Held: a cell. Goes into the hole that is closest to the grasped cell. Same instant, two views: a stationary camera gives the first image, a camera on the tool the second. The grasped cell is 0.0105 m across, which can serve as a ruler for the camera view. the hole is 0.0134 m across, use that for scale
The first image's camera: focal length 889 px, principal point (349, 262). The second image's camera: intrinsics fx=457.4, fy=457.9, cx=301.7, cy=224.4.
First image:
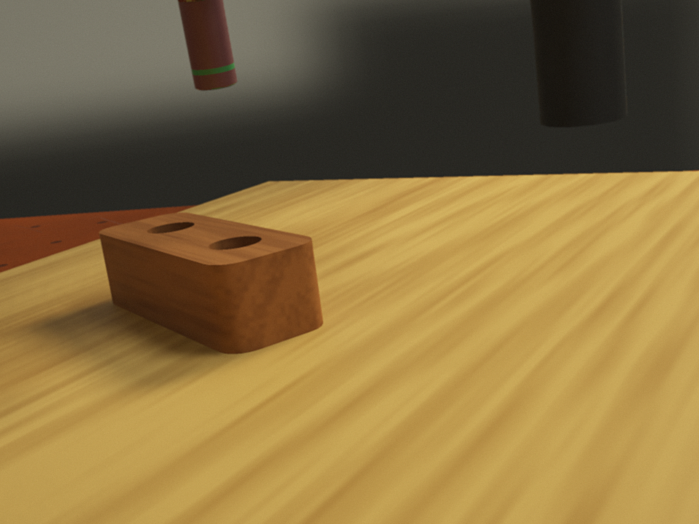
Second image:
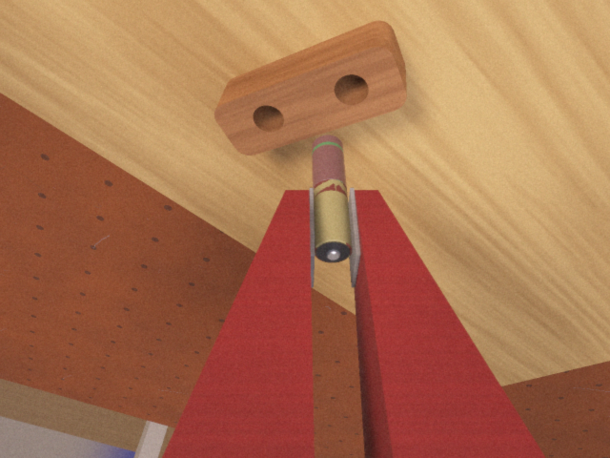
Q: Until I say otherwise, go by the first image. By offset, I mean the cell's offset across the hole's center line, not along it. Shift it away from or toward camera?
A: Toward
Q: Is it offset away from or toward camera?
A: Away
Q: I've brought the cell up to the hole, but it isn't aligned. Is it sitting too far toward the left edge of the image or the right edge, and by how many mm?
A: The right edge, 1 mm
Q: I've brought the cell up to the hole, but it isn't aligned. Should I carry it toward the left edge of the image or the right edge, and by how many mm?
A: The left edge, 1 mm
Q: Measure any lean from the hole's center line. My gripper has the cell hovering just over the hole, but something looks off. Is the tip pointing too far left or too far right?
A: Too far right.
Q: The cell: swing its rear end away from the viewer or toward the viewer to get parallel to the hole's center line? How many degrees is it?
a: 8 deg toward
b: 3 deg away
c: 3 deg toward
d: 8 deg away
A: d
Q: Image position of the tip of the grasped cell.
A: (216, 86)
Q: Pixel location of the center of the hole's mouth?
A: (235, 242)
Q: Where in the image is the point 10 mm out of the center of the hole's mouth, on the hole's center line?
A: (228, 203)
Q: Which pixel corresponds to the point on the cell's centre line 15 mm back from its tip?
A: (204, 23)
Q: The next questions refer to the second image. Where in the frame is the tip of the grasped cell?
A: (327, 146)
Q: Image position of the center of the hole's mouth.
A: (351, 90)
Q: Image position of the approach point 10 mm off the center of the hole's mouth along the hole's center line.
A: (349, 104)
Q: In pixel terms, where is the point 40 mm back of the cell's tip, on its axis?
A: (332, 241)
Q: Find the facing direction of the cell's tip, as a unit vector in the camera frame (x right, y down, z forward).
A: [0.00, -0.76, 0.64]
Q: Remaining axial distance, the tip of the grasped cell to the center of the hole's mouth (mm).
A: 38 mm
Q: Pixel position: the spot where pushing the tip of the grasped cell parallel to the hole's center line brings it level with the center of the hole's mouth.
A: (336, 85)
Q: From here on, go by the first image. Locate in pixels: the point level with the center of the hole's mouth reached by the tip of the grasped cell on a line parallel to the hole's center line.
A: (240, 237)
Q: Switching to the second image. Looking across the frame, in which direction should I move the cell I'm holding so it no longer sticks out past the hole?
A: To the right.
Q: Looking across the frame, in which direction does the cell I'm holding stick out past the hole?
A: To the left.
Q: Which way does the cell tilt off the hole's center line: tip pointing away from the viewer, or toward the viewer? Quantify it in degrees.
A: toward, 1 deg
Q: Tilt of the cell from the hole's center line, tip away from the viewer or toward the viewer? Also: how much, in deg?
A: toward, 1 deg
